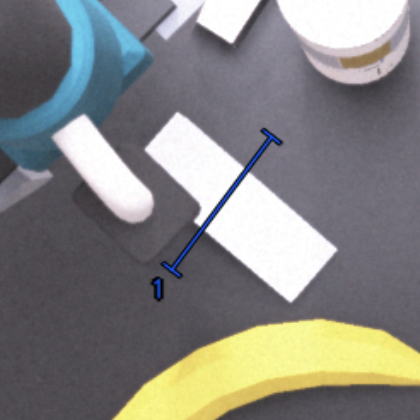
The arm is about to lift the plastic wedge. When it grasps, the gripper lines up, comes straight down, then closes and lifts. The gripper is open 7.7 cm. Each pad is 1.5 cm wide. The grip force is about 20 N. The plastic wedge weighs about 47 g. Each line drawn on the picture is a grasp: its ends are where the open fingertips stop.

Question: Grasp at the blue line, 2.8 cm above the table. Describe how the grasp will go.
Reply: The fingers miss it, and close on air.
